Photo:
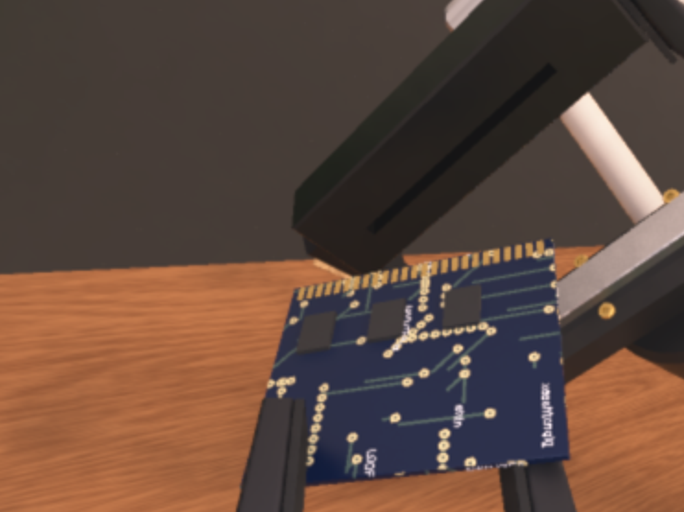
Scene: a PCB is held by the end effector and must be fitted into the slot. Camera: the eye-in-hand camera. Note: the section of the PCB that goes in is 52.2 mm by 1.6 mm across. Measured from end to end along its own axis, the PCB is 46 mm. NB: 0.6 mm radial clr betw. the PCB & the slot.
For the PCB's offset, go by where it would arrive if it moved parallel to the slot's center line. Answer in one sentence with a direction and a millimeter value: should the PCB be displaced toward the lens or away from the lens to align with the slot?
It should be displaced 5.8 mm toward the lens.
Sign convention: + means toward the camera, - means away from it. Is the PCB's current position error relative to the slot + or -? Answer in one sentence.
The error is -.
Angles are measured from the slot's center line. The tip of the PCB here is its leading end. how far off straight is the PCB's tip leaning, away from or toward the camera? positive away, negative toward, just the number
-2°
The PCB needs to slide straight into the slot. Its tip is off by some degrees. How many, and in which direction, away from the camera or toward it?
2 degrees, toward the camera.
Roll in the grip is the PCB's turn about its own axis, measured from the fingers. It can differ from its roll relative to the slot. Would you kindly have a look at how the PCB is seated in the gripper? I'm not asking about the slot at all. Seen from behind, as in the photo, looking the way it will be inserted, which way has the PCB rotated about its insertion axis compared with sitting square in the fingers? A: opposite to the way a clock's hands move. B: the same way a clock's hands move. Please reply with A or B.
A
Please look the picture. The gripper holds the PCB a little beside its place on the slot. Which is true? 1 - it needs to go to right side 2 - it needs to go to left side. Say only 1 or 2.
1
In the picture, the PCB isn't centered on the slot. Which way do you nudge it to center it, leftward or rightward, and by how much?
Rightward, 10.9 mm
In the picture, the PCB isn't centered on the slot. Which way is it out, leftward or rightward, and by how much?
Leftward, 10.9 mm
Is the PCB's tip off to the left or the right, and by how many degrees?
The right, 9°
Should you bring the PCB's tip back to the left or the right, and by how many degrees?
The left, 9°
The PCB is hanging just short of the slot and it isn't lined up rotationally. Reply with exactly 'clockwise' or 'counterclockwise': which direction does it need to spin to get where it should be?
counterclockwise
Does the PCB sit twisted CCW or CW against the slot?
It sits twisted 27° CW.
